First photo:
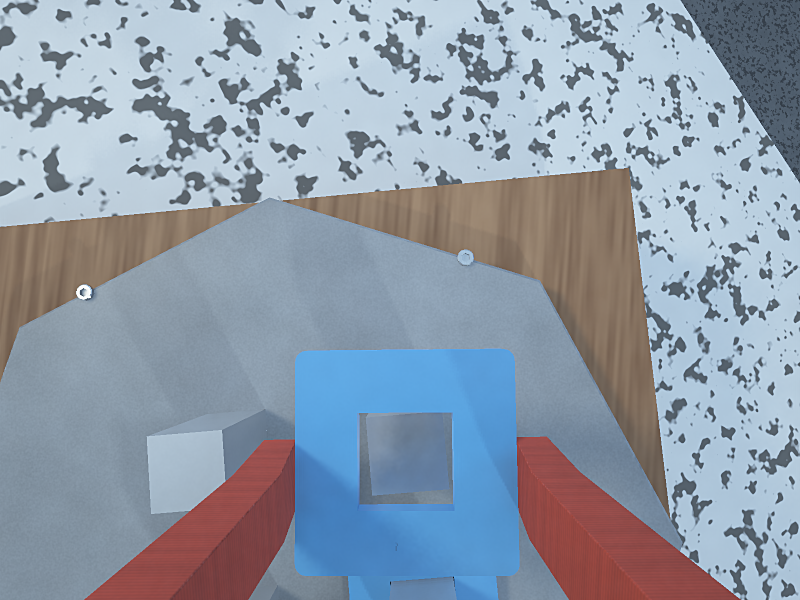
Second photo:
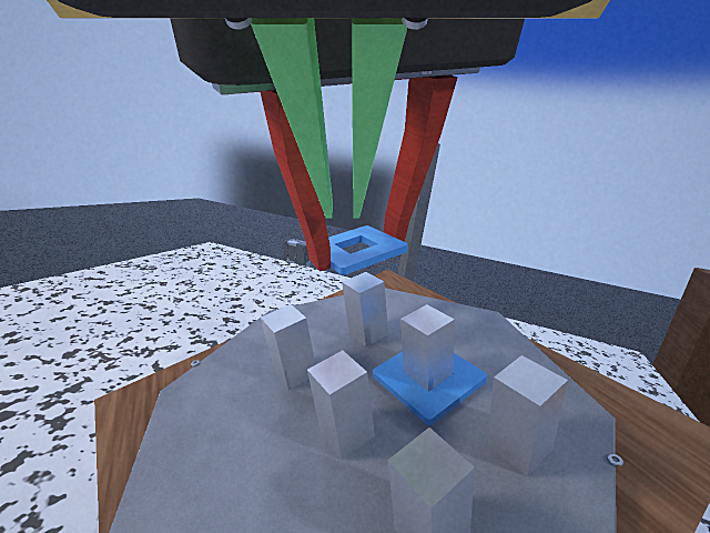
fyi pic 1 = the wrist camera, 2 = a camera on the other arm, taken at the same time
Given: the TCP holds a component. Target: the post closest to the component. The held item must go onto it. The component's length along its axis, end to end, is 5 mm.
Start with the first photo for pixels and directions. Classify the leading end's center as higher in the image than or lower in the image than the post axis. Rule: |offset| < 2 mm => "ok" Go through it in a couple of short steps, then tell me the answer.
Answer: Leading end at [405, 456], post at [407, 453]
Gap along the axis ≈ 20.2 mm
Pushed straight on, it lands at [407, 439]
Its miss has a component of 13.9 px toward the top of the picture
Scale that way ≈ 4.08 px/mm
Offset = 13.9 / 4.08 = 3.4 mm
Answer: Higher
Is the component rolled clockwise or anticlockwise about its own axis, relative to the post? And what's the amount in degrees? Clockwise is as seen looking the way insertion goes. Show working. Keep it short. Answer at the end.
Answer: Across its leading end, its midline runs from [299, 457] to [513, 456]
Matched to the post, that would run from [299, 465] to [512, 447]
So it's rolled about 4° clockwise
Answer: 4 deg clockwise
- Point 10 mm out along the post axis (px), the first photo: [406, 462]
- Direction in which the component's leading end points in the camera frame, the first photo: [0.03, 0.07, 1.00]
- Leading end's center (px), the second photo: [356, 251]
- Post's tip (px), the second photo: [362, 281]
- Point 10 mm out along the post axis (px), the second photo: [361, 267]
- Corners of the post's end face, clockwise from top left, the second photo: [341, 282], [365, 271], [384, 281], [359, 293]
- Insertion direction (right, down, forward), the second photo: [0.11, 0.89, 0.44]
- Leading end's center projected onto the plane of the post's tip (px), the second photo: [360, 279]
